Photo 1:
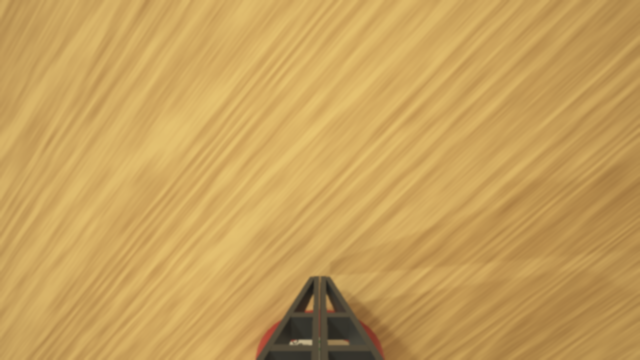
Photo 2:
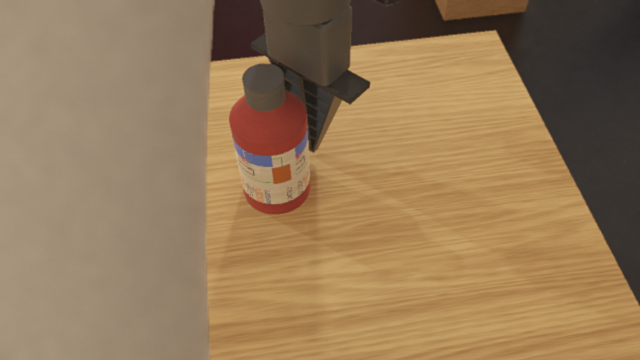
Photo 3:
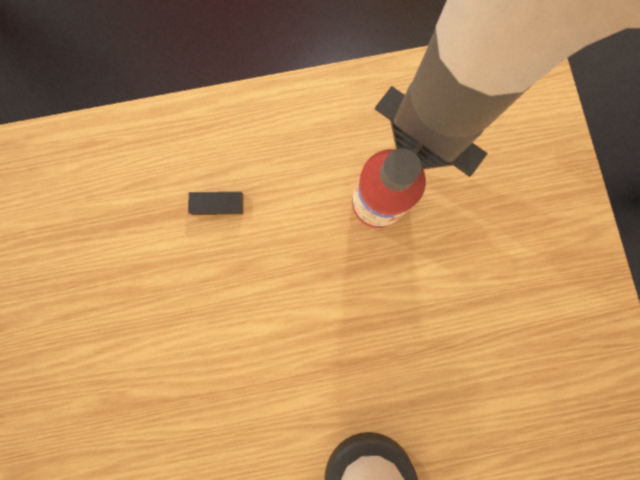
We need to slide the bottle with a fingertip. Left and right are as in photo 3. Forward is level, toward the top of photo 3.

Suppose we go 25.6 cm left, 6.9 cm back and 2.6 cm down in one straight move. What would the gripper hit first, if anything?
The bottle
